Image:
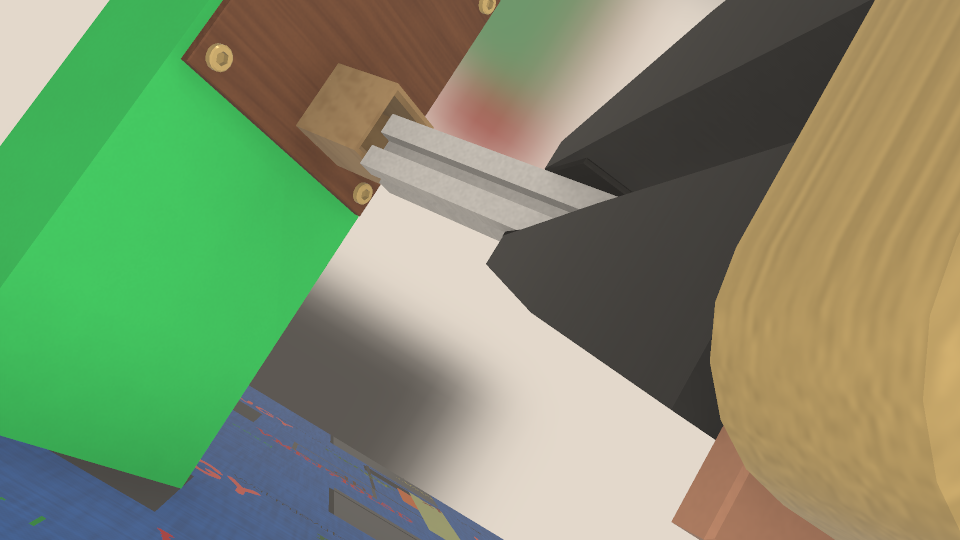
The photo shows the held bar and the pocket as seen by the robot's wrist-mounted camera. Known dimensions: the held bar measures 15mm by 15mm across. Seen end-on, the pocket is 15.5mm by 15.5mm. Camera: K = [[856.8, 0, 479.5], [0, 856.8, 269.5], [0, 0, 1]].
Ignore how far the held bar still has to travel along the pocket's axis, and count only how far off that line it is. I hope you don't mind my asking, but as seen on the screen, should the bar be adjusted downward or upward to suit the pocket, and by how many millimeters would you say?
Upward, 4 mm
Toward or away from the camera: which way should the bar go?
Away from the camera
